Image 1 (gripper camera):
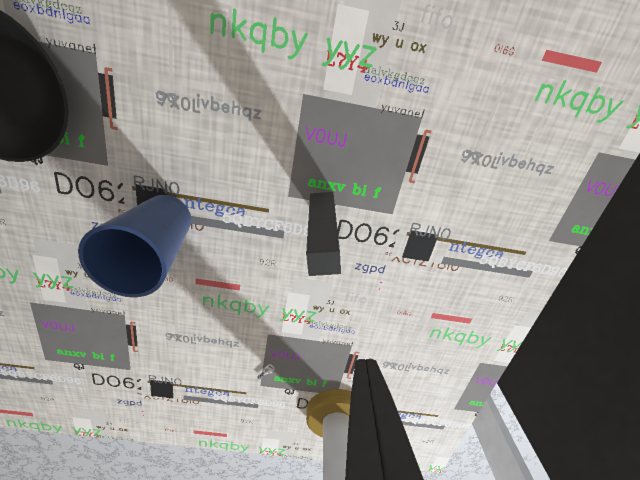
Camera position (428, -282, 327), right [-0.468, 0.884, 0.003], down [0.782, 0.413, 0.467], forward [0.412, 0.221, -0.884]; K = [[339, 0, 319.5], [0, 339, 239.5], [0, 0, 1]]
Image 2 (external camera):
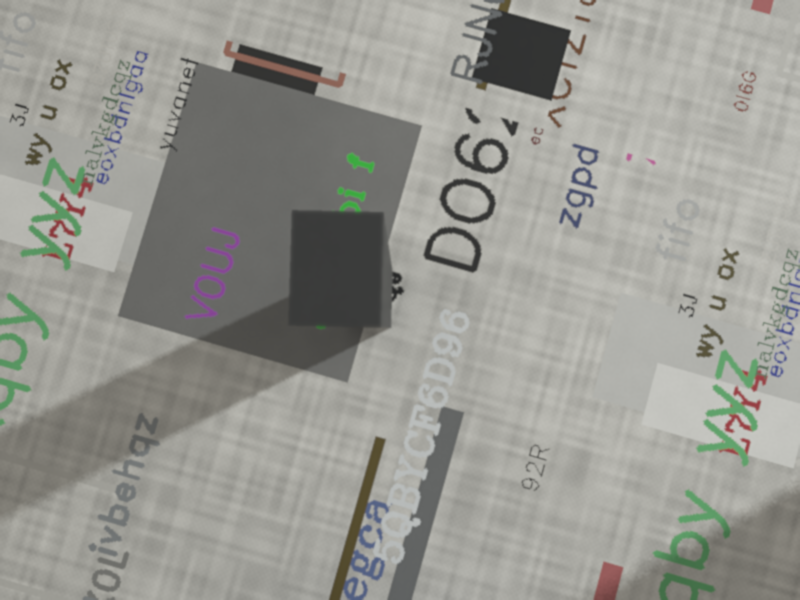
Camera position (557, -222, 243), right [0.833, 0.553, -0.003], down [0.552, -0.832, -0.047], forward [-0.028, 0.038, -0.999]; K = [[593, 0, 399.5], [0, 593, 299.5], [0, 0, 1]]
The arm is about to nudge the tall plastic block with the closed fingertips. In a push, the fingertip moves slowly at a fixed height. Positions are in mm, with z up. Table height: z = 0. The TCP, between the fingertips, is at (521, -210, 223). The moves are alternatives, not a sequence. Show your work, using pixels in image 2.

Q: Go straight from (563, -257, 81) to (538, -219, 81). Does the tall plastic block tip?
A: Center of mass: (358, 288)
Path: (347, 448) to (351, 280)
The push is 81 mm up, and the edge of the base is 12 mm past the center of mass.
Tipping takes table friction over about 0.1, and most tables have more.
Answer: Yes

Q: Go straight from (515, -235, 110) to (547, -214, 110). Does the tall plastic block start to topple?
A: Center of mass: (358, 288)
Path: (215, 271) to (385, 275)
The push is 110 mm up, and the edge of the base is 9 mm past the center of mass.
Tipping takes table friction over about 0.1, and most tables have more.
Answer: Yes.
